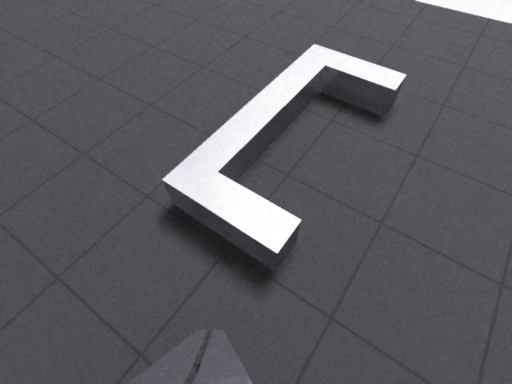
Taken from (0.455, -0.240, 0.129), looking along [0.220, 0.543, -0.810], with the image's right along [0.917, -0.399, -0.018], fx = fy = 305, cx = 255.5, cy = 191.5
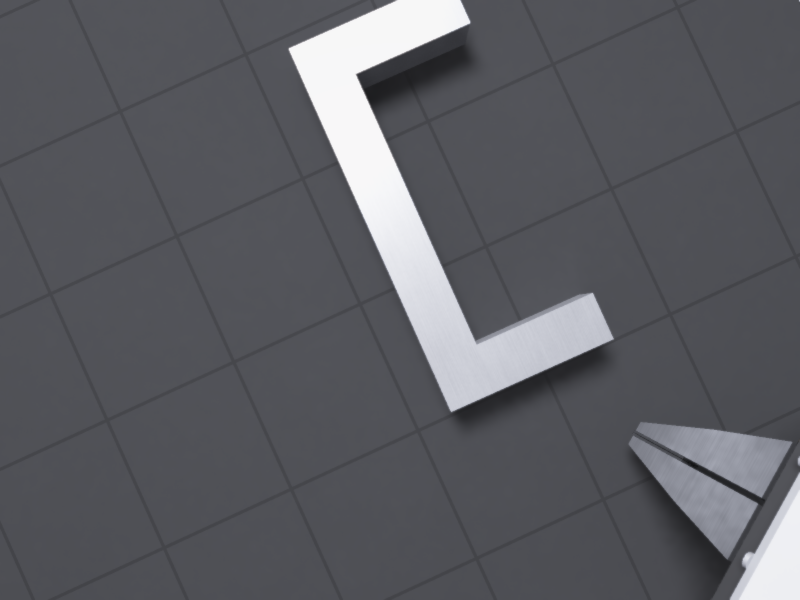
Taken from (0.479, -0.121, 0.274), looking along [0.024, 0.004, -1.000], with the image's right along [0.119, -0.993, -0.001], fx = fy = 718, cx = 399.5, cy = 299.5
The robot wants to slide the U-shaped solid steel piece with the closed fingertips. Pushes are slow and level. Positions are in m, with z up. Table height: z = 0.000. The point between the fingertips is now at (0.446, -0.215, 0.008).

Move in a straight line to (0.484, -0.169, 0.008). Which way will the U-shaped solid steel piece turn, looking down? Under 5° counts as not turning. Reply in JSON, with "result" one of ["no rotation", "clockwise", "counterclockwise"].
{"result": "no rotation"}

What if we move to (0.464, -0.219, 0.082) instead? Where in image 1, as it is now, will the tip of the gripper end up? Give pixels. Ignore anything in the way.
(257, 245)
